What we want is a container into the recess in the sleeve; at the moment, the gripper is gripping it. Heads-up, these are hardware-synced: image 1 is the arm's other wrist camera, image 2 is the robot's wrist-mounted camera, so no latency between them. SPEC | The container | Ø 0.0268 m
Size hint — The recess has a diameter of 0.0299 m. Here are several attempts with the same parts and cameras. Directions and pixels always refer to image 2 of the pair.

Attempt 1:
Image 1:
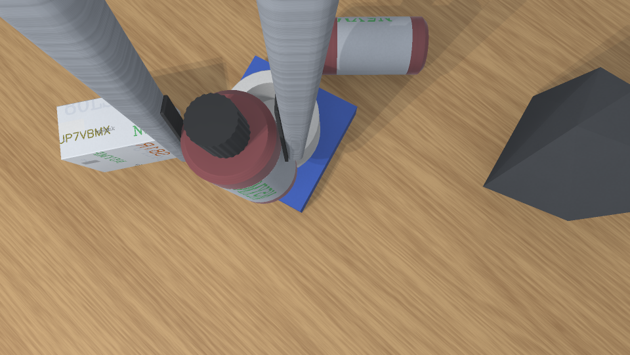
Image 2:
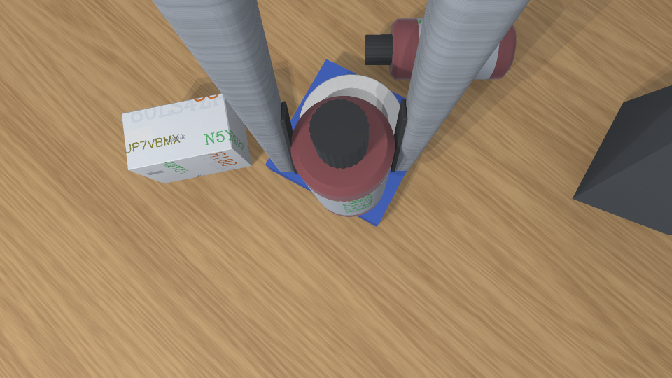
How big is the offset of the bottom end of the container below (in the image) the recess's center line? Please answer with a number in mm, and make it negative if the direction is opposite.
25
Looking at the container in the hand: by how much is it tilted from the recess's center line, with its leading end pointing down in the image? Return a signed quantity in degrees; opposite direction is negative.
1
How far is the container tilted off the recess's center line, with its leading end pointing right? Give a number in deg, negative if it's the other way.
2
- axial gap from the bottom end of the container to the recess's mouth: 4 mm

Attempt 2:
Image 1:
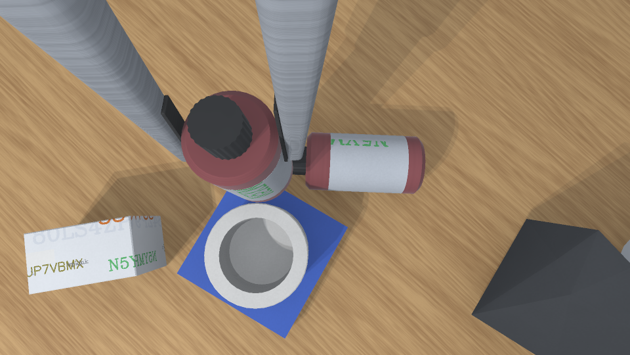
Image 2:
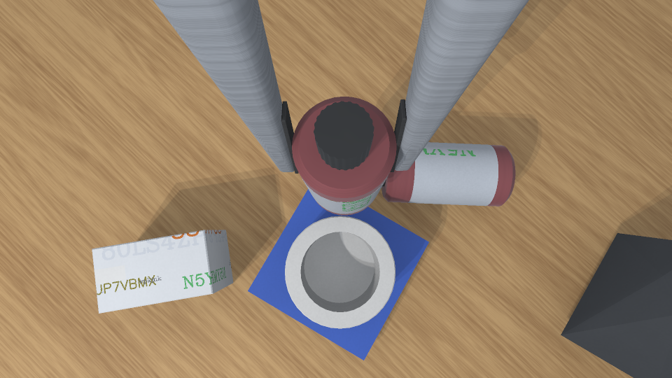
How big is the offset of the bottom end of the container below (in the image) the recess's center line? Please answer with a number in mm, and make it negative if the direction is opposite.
-34
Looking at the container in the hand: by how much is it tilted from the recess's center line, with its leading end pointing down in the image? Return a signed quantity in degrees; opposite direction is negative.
3
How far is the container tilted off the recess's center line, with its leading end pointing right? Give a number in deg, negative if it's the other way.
2
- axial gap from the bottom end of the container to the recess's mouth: 3 mm
